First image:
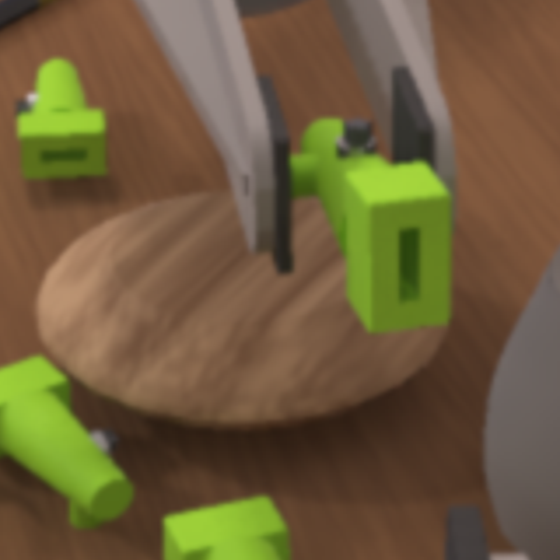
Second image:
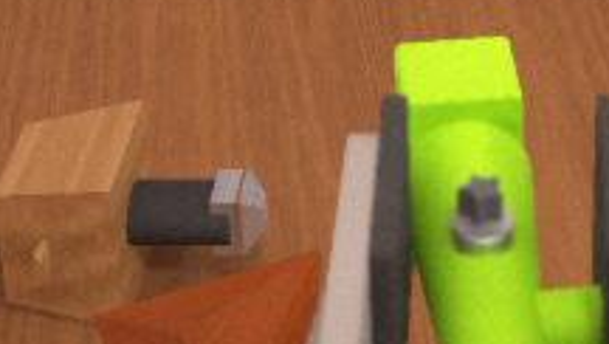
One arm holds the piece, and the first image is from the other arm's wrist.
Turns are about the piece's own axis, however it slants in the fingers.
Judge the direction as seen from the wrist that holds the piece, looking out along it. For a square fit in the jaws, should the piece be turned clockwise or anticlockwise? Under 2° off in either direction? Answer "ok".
ok

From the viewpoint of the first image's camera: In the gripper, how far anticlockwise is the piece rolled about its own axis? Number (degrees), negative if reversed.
0
